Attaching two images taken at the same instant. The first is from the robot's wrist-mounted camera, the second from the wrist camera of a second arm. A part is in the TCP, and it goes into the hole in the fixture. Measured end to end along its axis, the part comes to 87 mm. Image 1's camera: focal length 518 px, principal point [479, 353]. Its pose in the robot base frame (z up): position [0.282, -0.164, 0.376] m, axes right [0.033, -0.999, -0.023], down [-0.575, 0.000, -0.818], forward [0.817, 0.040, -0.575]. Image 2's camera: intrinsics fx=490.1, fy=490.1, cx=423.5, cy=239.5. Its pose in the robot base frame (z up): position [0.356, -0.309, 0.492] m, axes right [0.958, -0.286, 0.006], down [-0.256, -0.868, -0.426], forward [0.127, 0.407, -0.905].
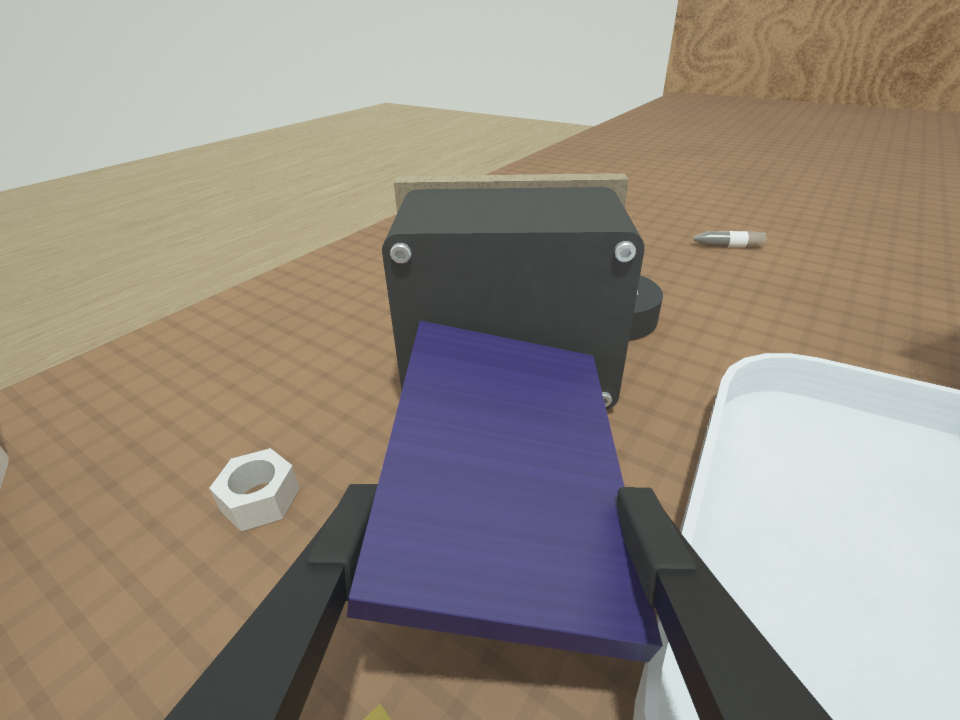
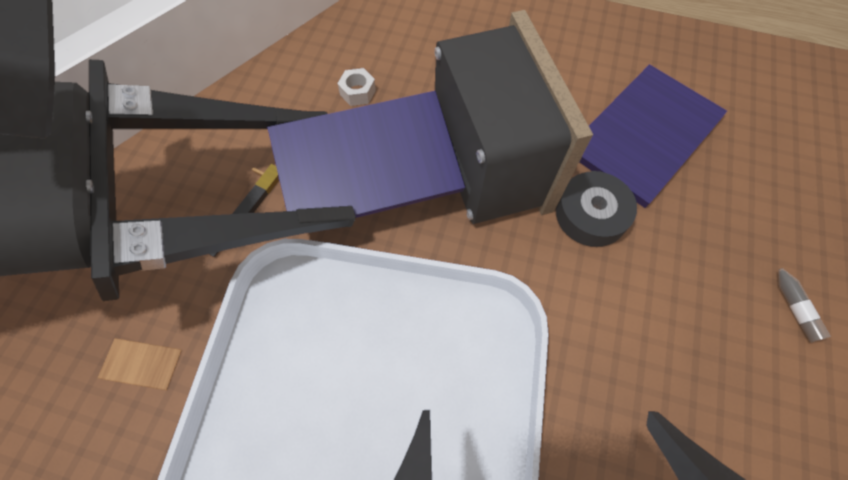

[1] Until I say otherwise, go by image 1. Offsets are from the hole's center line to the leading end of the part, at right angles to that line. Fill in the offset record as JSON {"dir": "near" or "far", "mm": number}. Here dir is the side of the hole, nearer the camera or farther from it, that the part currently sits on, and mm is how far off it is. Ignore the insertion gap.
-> {"dir": "near", "mm": 9}
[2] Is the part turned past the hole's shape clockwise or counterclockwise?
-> clockwise
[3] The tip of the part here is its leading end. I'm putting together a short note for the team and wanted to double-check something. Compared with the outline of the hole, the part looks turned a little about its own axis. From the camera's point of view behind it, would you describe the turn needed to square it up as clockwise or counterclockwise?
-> Counterclockwise
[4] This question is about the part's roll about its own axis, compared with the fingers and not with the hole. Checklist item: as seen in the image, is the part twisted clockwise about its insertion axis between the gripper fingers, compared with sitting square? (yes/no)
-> Yes
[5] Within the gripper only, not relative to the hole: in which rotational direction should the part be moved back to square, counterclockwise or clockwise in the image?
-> Counterclockwise
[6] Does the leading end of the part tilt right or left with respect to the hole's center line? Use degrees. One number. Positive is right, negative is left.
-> 0
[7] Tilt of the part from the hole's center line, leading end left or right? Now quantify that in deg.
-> 0°
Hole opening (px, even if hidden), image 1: [505, 363]
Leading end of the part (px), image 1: [505, 346]
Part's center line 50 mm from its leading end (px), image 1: [505, 468]
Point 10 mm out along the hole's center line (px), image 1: [505, 382]
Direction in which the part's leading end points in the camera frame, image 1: [0.04, -0.57, 0.82]
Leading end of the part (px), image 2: [449, 140]
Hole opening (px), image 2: [453, 149]
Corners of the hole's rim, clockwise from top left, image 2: [438, 106], [470, 188], [469, 195], [438, 114]
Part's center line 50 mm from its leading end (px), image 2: [354, 162]
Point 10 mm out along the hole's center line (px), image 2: [435, 153]
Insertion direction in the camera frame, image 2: [0.96, -0.26, 0.13]
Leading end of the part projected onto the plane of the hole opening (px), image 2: [454, 139]
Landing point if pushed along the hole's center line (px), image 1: [505, 340]
